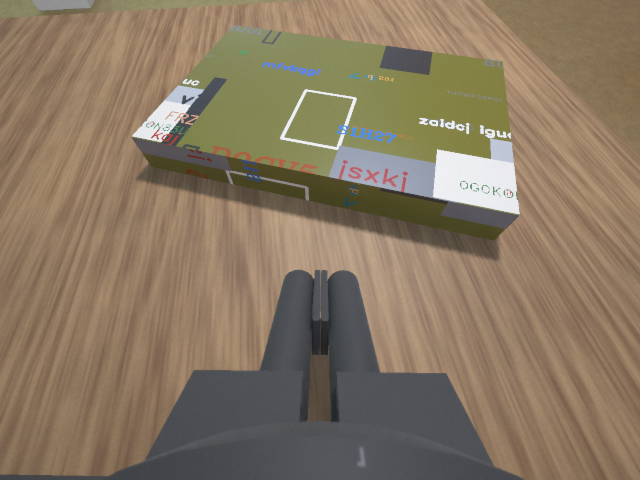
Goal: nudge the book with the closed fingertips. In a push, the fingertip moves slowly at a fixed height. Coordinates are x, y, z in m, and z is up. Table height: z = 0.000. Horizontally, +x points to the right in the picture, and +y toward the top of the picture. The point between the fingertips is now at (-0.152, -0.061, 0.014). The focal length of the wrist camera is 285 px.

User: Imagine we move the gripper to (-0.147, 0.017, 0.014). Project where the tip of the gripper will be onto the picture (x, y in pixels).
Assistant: (329, 143)

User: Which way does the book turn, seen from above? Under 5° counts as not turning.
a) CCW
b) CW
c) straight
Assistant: c
